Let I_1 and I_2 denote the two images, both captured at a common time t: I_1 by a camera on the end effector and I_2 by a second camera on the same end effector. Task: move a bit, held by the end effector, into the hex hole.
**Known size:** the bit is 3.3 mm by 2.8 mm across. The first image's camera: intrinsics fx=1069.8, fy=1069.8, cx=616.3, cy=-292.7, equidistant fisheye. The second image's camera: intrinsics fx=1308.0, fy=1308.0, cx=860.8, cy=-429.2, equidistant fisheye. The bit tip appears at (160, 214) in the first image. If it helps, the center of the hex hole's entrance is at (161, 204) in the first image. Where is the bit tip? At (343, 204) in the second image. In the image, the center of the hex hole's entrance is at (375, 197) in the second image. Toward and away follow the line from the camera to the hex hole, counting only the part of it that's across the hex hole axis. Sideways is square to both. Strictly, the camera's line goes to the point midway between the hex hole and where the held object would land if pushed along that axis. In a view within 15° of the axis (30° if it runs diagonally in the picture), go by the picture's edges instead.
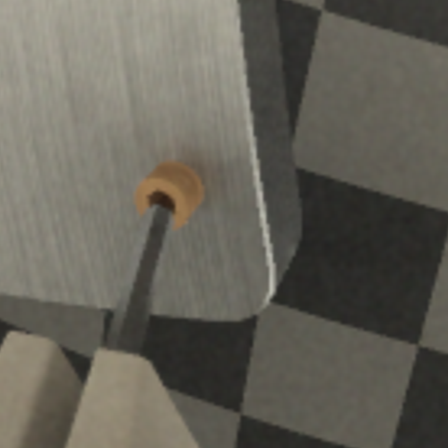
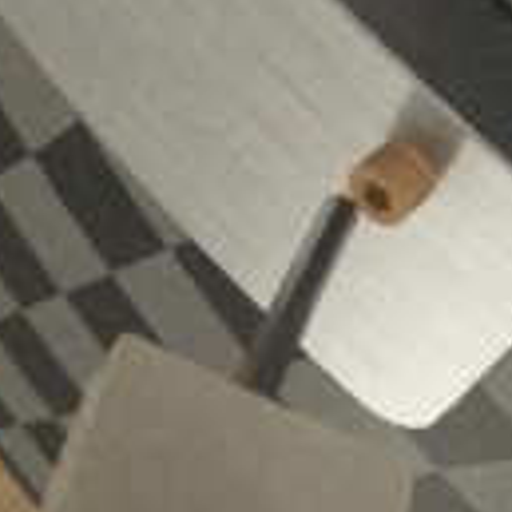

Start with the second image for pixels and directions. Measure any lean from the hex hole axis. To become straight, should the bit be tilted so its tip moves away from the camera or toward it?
It should be tilted so its tip moves toward the camera.

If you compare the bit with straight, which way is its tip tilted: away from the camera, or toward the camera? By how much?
Away from the camera, 8 degrees

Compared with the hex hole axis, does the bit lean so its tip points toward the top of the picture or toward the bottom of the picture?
Up

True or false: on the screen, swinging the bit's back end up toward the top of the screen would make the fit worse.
False

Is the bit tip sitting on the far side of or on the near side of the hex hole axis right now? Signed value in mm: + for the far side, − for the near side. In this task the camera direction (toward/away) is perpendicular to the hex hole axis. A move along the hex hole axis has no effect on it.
-1.5

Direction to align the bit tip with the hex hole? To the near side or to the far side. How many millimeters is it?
Far side, 1.5 mm

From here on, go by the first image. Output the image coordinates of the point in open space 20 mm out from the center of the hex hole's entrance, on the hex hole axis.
(86, 294)

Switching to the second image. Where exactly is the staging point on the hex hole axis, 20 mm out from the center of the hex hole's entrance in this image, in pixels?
(225, 323)

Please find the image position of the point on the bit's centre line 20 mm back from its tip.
(259, 378)

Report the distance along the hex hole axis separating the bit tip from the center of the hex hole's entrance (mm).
4.3 mm

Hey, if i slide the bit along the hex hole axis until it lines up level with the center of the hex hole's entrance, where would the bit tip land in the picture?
(373, 179)

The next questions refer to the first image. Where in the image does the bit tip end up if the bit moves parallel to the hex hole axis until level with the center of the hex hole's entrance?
(174, 197)

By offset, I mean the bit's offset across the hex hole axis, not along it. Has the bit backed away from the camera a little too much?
No

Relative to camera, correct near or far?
Far
